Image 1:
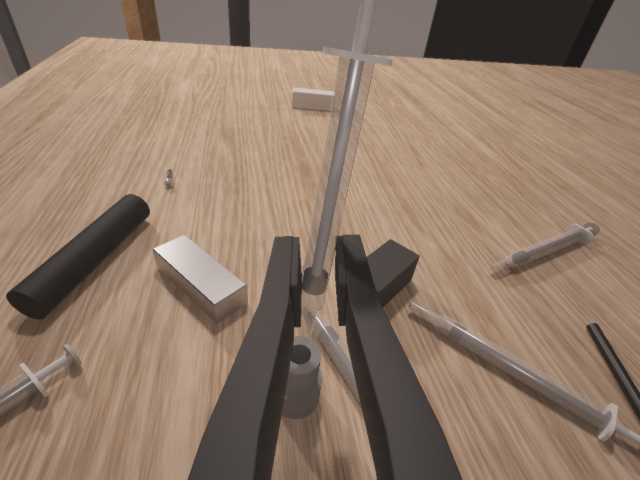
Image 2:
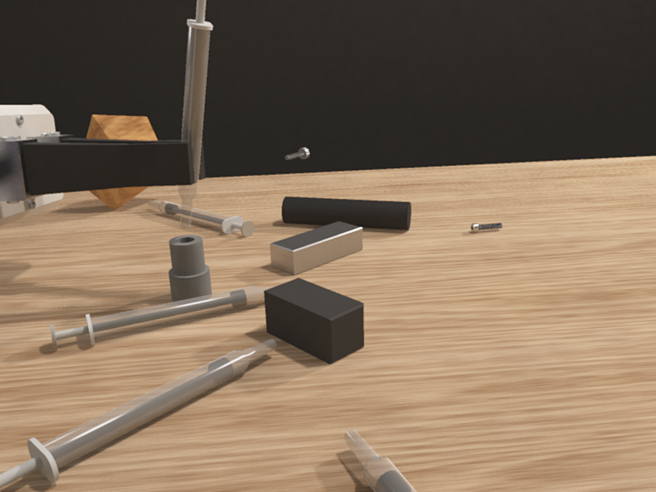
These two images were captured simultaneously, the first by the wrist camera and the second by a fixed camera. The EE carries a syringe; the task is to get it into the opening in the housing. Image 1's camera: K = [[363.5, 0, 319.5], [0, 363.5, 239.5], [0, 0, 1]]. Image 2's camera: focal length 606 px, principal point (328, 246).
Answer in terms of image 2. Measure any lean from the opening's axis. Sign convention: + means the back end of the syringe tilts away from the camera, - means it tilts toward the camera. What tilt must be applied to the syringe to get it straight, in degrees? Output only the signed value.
+8
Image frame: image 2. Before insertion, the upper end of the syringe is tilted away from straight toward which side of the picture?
Right
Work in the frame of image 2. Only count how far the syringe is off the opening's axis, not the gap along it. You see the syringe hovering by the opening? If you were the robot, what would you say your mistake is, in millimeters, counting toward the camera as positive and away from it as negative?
+1.1 mm
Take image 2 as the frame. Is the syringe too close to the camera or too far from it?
Too close
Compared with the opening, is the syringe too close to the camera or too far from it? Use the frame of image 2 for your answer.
Too close
